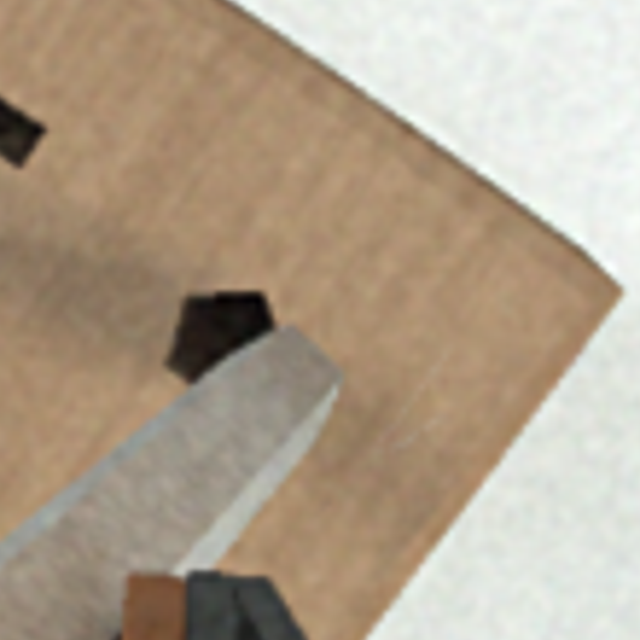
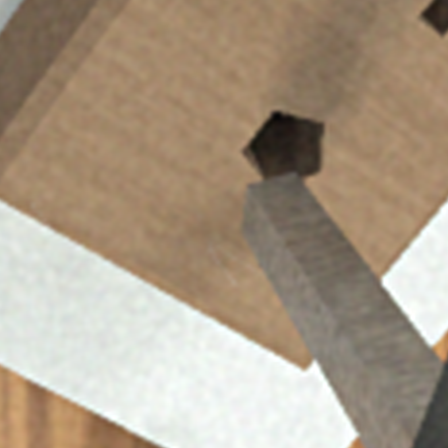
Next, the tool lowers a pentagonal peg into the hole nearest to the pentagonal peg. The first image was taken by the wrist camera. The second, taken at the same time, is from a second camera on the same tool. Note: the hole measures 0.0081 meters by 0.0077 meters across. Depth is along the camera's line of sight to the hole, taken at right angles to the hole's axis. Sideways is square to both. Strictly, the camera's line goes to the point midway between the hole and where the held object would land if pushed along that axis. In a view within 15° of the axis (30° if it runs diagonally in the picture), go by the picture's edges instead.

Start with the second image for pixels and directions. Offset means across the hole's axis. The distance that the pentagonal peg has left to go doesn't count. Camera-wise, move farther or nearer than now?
Nearer
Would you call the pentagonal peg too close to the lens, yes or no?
No
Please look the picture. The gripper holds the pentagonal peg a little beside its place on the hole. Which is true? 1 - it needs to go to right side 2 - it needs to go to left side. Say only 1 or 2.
1
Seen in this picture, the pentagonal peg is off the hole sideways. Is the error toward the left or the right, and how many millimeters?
Toward the left, 3.3 mm
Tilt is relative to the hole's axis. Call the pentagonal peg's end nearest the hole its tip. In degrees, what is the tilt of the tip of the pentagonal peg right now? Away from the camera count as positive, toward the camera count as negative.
+6.7°
